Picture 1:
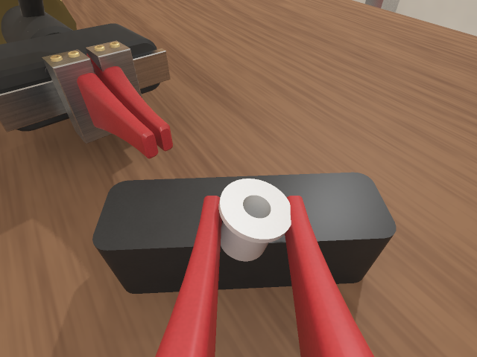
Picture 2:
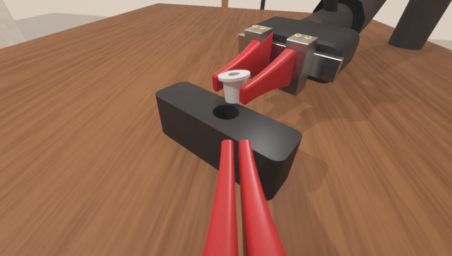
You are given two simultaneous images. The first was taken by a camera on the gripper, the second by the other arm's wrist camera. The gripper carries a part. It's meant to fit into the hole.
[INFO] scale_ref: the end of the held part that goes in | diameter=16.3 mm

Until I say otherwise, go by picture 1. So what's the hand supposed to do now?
Tilt the part's back end 13 degrees to the left, pivoting on its bottom. Move the part 2.4 mm to the left and 14.0 mm away from the viewer. Then slide it straight in.
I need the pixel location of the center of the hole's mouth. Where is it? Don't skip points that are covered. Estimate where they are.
(235, 211)
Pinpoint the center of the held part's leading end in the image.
(242, 238)
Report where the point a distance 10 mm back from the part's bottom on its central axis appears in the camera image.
(249, 222)
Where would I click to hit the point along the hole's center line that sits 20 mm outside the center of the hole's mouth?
(235, 174)
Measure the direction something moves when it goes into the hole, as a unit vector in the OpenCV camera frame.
[0.00, 0.70, 0.72]
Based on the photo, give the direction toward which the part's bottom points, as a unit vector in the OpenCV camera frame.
[-0.22, 0.67, 0.70]
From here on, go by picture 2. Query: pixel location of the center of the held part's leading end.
(236, 99)
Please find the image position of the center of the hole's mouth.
(225, 111)
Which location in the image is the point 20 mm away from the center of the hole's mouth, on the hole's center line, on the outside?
(227, 85)
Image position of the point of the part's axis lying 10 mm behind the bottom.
(235, 85)
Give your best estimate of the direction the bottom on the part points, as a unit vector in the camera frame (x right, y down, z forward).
[0.13, 0.86, 0.49]
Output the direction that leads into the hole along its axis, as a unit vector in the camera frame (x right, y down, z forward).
[-0.04, 0.78, 0.62]
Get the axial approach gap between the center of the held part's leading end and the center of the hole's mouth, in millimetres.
3.4
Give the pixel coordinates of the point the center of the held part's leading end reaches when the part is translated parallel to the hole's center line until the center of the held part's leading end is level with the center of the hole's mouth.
(236, 103)
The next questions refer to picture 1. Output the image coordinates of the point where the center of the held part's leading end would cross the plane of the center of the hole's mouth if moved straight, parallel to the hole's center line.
(242, 244)
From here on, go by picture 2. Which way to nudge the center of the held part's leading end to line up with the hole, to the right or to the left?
left
